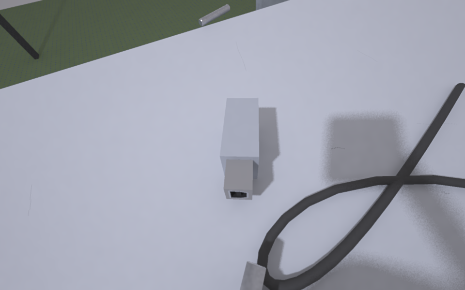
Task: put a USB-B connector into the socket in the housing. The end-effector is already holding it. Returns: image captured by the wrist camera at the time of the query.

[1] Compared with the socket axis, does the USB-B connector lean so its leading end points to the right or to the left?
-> right

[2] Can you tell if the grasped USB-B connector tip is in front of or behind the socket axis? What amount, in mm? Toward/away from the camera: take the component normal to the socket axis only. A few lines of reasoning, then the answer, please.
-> Leading end at x=256, y=264, socket at x=238, y=194
Gap along the axis ≈ 27.3 mm
Pushed straight in, it lands at x=256, y=195
Its miss has a component of 0.5 px toward the viewer
Scale that way ≈ 0.75 px/mm
Offset = 0.5 / 0.75 = 0.7 mm
Answer: in front, 0.7 mm

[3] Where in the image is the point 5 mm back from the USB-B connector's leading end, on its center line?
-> x=252, y=279

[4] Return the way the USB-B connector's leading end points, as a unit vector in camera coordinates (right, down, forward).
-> [0.31, -0.83, 0.46]

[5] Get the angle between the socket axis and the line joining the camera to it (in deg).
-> 70 degrees

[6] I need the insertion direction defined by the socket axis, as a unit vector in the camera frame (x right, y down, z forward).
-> [0.06, -0.83, 0.55]

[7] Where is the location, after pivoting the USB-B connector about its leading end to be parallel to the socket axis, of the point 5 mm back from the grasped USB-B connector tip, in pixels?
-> x=256, y=280
